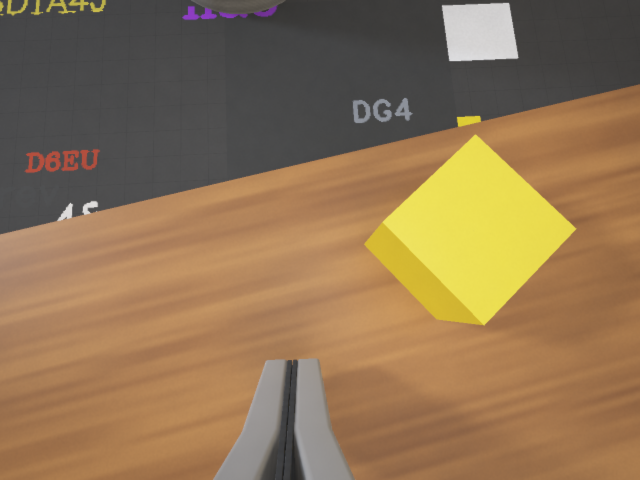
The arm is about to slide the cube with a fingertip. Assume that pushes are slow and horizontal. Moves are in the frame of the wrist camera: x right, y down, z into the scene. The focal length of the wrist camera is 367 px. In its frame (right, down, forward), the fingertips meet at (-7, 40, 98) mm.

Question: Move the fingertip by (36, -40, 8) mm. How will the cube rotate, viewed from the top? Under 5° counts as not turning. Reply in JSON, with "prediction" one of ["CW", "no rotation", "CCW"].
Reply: {"prediction": "CW"}

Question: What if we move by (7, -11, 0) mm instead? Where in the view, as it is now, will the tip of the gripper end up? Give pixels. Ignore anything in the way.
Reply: (321, 350)
